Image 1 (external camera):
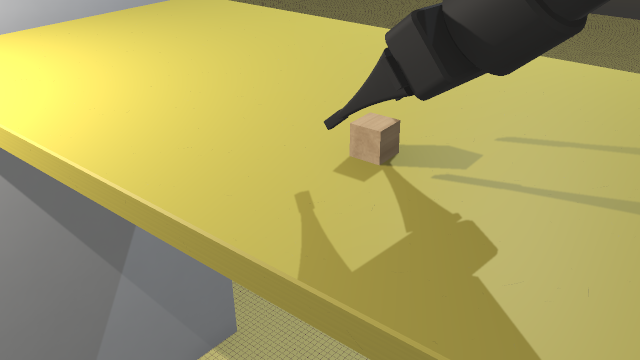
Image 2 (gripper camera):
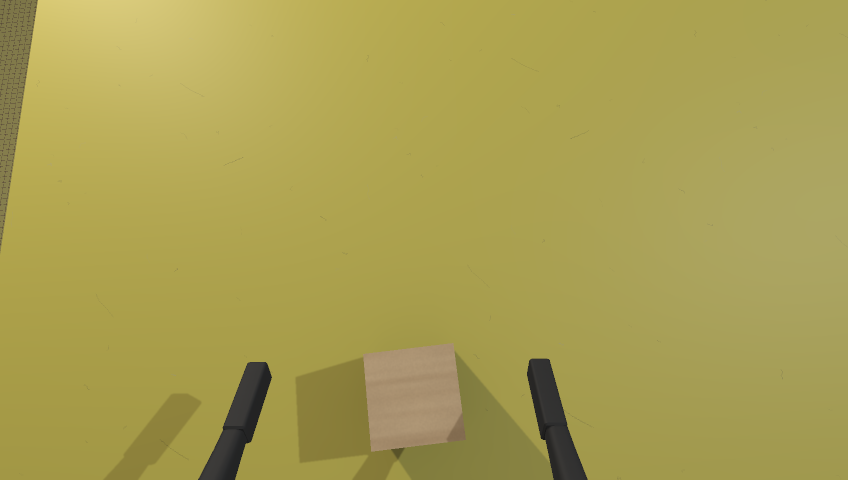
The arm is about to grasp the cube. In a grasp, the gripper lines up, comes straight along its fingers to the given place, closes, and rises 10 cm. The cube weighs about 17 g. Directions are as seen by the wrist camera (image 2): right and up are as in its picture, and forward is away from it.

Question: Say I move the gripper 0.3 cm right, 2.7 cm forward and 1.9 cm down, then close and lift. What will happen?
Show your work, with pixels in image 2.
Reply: Open fingertips: [303, 400] and [520, 398]
Their height above the table: 0.9 cm
Way in: clear.
The fingers overlap it by 2.0 cm from their tips.
Width at the pads: 3.0 cm
Once gripped, the pads press on it head-on.
Weight: about 17 g
Center of mass: [414, 392]
The pads can hold that.
Answer: It's held firmly, and lifts cleanly.
